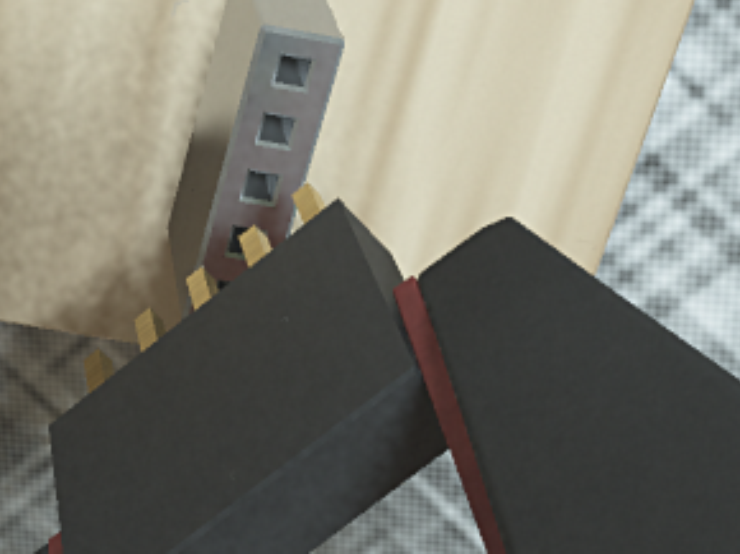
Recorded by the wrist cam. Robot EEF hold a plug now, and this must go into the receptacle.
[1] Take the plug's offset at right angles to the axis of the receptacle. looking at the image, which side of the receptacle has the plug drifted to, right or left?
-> left

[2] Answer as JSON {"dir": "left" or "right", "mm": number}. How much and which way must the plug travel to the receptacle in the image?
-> {"dir": "right", "mm": 6}

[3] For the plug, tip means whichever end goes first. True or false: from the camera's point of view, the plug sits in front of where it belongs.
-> False

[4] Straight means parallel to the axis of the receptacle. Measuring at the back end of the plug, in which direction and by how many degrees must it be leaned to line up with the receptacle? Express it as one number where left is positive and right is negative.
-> +3°

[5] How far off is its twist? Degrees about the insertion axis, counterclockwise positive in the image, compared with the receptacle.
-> -37

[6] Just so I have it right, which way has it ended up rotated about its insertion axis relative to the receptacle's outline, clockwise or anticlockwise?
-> Clockwise
